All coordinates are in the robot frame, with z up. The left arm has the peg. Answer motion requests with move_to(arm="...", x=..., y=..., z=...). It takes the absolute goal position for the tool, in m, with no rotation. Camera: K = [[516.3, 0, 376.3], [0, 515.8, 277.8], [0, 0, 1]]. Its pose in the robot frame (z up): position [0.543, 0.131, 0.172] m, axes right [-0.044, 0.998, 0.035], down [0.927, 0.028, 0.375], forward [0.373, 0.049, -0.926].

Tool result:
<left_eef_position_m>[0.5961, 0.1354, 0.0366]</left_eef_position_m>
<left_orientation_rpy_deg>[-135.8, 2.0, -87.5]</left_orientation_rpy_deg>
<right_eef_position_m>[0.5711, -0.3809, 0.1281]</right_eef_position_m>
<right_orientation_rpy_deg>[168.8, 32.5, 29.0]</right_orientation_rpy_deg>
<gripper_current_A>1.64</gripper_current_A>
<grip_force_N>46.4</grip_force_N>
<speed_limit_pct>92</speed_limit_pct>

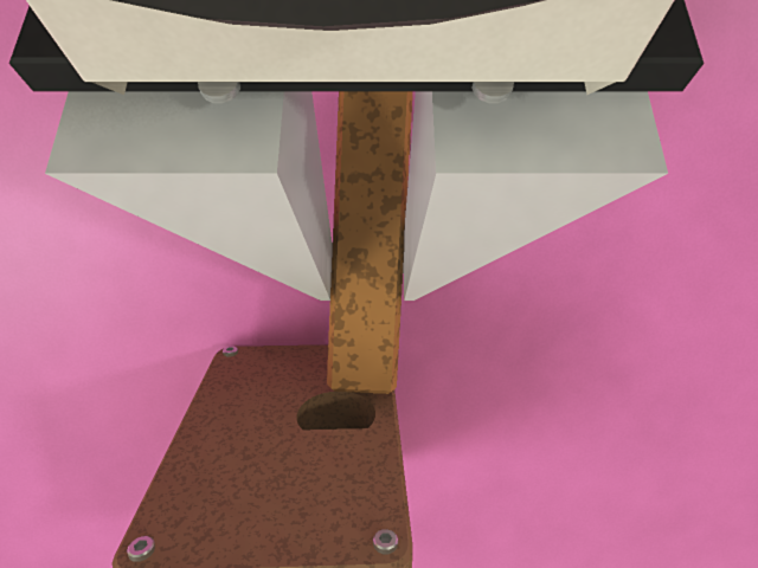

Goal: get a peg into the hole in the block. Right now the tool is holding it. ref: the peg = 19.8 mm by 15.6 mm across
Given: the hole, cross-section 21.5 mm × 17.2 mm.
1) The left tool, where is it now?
[0.5961, 0.1354, 0.0366]
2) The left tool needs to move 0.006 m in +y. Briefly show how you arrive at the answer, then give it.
Now at [0.5961, 0.1354, 0.0366]
Move by [0.0000, 0.0060, 0.0000]
x: 0.5961 + 0.0000 = 0.5961
y: 0.1354 + 0.0060 = 0.1414
z: 0.0366 + 0.0000 = 0.0366
=> move_to(arm="left", x=0.5961, y=0.1414, z=0.0366)
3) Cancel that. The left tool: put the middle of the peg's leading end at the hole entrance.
move_to(arm="left", x=0.6001, y=0.1285, z=0.0435)
